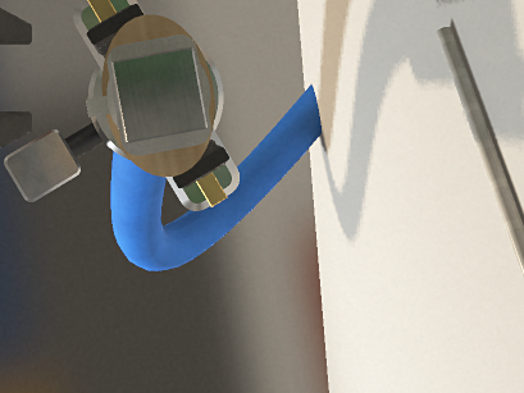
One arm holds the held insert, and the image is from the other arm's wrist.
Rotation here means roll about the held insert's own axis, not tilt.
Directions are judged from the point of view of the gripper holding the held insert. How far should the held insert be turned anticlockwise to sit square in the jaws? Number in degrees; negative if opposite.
-20.6
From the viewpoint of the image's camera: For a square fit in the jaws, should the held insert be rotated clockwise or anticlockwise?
anticlockwise
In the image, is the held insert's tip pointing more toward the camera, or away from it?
toward
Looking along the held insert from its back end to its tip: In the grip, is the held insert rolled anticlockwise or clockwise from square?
anticlockwise
